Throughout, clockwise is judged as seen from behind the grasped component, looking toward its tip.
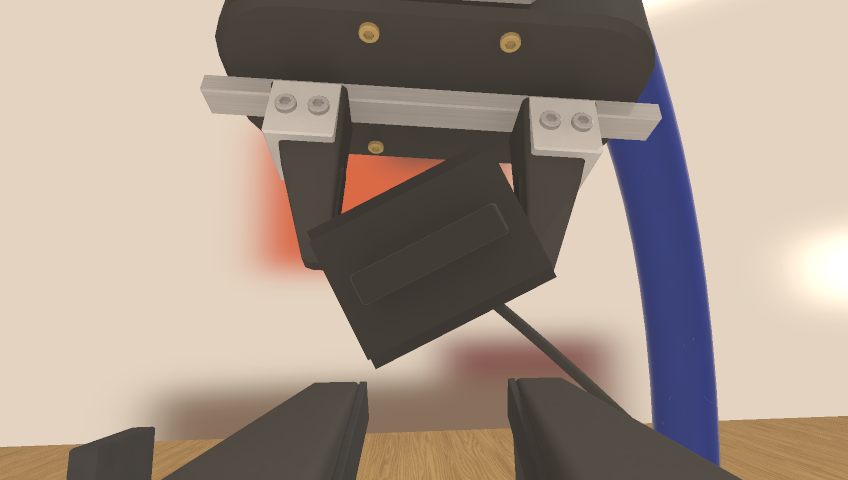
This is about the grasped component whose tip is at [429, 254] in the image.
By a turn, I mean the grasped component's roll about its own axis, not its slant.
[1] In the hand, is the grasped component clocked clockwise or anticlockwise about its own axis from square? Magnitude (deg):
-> 30.2° clockwise
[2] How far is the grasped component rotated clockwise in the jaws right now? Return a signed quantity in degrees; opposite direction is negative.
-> 30.2
